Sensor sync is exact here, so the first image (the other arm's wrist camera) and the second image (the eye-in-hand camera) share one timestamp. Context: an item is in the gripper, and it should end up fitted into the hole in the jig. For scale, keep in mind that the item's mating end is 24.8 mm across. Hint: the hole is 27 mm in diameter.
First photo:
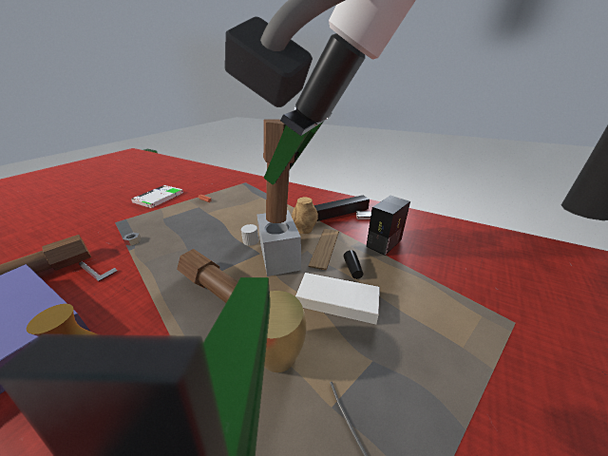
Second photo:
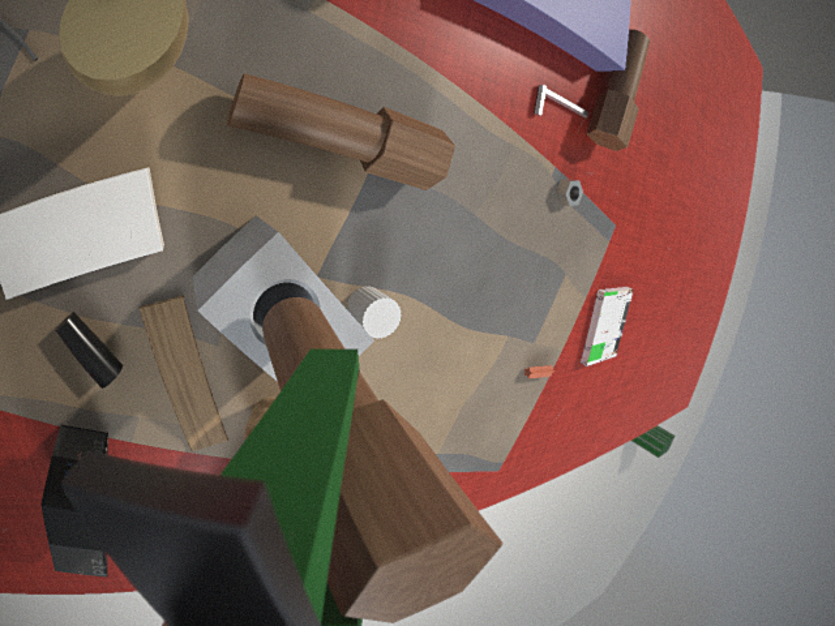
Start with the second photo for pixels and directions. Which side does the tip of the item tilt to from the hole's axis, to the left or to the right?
Right

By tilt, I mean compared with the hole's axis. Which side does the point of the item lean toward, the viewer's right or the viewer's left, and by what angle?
The viewer's right, 5°

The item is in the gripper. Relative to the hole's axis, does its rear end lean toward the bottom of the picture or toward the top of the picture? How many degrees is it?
Down, 4 deg

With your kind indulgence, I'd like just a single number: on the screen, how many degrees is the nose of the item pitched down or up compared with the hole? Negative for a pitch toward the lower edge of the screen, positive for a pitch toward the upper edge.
+4°
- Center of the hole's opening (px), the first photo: (276, 227)
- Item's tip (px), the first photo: (276, 218)
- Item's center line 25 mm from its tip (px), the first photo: (276, 199)
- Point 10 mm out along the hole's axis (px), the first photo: (276, 220)
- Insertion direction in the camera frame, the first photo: [0.02, 0.85, 0.53]
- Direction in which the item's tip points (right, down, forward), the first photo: [-0.08, 0.87, 0.49]
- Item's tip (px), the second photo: (294, 327)
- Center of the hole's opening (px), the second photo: (285, 315)
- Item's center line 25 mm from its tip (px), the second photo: (309, 360)
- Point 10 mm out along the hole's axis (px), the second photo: (292, 324)
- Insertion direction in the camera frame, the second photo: [-0.51, -0.33, 0.79]
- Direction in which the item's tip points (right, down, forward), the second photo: [-0.44, -0.42, 0.80]
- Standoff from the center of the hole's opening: 12.8 mm
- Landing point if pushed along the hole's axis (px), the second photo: (285, 315)
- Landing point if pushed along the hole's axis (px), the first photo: (276, 227)
